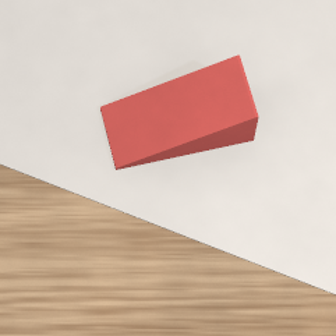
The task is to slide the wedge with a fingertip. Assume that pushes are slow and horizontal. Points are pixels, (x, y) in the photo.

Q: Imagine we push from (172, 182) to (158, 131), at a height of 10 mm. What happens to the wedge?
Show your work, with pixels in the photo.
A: In the photo, it goes mostly up.
The center of mass is at (196, 112).
The push's line passes left of the center of mass.
Pushing up, left of the center of mass, turns it clockwise.
Answer: It slides, and turns clockwise by about 25° (seen from above).
